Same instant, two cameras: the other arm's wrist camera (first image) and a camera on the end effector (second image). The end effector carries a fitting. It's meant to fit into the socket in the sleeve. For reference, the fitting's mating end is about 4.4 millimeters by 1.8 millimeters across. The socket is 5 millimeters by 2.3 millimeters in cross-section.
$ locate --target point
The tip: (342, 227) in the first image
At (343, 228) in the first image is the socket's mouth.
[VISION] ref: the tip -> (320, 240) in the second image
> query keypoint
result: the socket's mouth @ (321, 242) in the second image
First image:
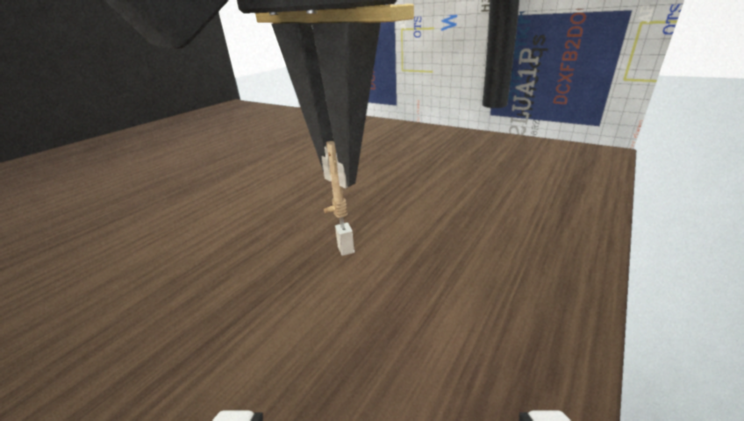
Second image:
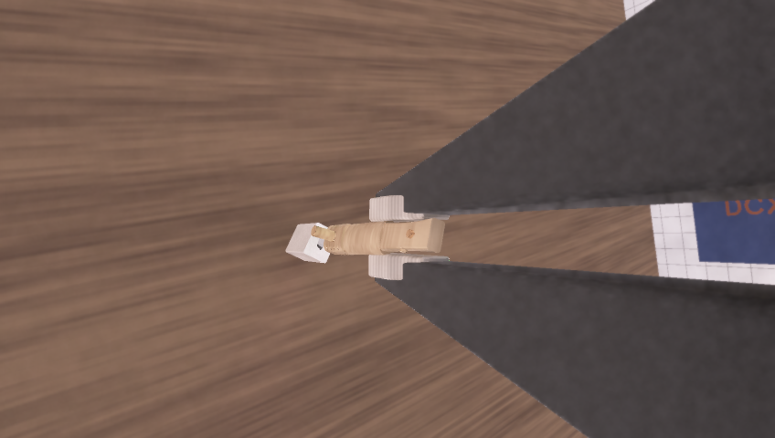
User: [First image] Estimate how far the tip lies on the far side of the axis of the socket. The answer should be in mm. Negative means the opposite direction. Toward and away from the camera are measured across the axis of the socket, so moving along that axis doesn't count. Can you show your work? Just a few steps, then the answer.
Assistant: The first image: tip at (342, 227), socket at (343, 228)
The second image: tip at (320, 240), socket at (321, 242)
Let g be the gap along the axis, d the offset away from the first image's camera, and s the offset to the right in the first image
s ≈ -0.8 mm
In the first image it looks 0.4 mm out along the axis: 0.84 g + 0.55 d = 0.4
In the second image it looks -0.8 mm across the axis (down is positive): -0.81 d + 0.58 s = -0.8
Solving: g = 0.2 mm, d = 0.4 mm
=> 0.4

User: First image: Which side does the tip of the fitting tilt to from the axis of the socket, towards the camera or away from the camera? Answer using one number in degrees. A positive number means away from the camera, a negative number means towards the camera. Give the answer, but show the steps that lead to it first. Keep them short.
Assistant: Tip at (342, 227)
50 mm back along its center line: (333, 163)
If it were straight, that would be at (334, 164)
The difference has a component of 0.7 px away from the camera
At about 0.59 px/mm, that's 0.7 / 0.59 = 1.2 mm
Its tail end leans asin(1.2 / 50) = 1° that way, so its tip points towards the camera
=> -1

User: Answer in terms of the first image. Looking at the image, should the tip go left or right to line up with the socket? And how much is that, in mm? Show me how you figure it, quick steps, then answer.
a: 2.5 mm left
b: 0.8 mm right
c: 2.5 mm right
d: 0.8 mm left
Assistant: Tip at (342, 227), socket at (343, 228)
Gap along the axis ≈ 0.2 mm
Pushed straight in, it lands at (342, 228)
Its miss has a component of 1.1 px left
Scale that way ≈ 1.39 px/mm
Offset = 1.1 / 1.39 = 0.8 mm
=> b

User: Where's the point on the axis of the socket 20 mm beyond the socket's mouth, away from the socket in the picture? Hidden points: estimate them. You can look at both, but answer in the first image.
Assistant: (340, 204)

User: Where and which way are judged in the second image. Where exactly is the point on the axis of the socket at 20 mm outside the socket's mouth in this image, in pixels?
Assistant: (347, 243)

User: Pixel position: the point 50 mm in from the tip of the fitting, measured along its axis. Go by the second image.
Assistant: (401, 236)

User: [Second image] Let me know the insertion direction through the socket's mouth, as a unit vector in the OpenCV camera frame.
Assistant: [-0.56, 0.04, 0.83]

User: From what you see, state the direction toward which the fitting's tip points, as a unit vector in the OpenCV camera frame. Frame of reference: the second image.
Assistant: [-0.56, 0.07, 0.82]

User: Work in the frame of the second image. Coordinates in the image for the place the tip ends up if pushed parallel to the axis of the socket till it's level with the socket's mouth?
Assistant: (320, 240)
